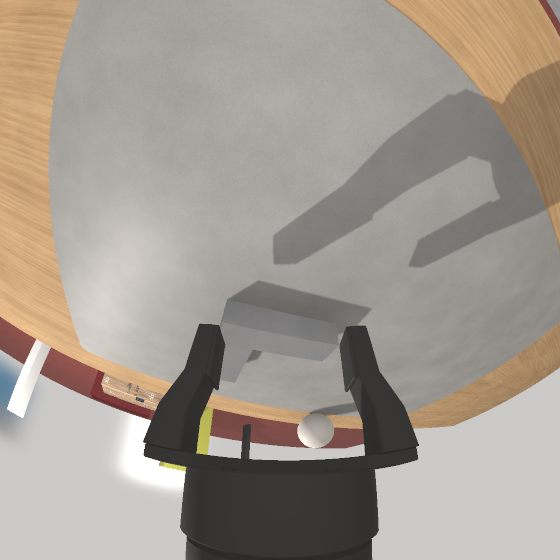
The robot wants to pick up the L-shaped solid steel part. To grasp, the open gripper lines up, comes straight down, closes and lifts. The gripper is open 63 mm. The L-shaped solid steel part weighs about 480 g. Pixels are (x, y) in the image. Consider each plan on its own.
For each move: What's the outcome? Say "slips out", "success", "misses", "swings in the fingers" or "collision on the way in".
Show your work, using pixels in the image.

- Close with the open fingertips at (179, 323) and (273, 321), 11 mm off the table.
Way in: a finger hits the L-shaped solid steel part at (274, 333).
Answer: collision on the way in

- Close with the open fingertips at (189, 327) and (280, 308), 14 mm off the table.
Way in: clear.
The fingers overlap it by 4 mm from their tips.
They meet a corner or a slope.
That's too steep for friction to hold.
Answer: slips out

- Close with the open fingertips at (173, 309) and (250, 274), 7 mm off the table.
Way in: clear.
Between the pads: nothing. They close 6 mm to the side of it.
Answer: misses

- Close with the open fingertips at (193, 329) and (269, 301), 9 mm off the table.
Way in: clear.
The fingers overlap it by 9 mm from their tips.
They meet a corner or a slope.
That's too steep for friction to hold.
Answer: slips out

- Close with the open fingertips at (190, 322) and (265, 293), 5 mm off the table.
Way in: clear.
The fingers overlap it by 13 mm from their tips.
They meet a corner or a slope.
That's too steep for friction to hold.
Answer: slips out
